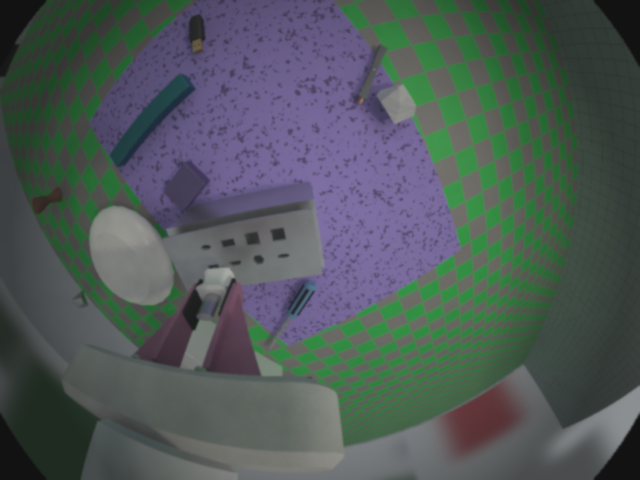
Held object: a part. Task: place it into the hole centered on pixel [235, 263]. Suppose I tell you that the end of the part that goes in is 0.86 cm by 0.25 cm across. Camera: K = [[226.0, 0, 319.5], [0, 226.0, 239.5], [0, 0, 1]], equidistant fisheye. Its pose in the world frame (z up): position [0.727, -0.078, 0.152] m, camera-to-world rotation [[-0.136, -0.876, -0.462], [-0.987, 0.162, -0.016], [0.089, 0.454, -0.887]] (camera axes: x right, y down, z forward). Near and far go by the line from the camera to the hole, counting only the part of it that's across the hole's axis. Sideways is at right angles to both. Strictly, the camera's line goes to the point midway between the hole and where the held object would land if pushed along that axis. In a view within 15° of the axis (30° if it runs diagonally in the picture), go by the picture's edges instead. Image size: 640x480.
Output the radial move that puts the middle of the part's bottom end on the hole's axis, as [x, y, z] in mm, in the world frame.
[0.3, -6.3, 0.0]
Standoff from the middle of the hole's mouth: 5.1 mm

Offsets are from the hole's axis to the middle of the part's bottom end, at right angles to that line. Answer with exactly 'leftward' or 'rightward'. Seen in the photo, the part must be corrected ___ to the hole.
rightward

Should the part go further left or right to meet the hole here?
right
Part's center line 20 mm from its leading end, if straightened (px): [217, 286]
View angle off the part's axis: 41°
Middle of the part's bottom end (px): [225, 269]

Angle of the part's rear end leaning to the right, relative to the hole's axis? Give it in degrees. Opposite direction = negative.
-1

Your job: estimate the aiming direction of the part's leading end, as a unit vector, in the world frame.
[0.03, -0.03, -1.00]

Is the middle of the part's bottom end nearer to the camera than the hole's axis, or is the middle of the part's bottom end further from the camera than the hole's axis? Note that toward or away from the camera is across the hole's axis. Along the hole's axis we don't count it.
Further

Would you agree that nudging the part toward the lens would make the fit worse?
No

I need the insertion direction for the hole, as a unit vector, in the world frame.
[0.00, 0.00, -1.00]
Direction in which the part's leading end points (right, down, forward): [-0.06, -0.48, 0.87]
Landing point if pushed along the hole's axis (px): [227, 265]

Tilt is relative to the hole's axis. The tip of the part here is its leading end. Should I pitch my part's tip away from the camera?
Yes.

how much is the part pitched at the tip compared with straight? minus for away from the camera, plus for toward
+2°
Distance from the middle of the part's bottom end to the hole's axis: 6.3 mm
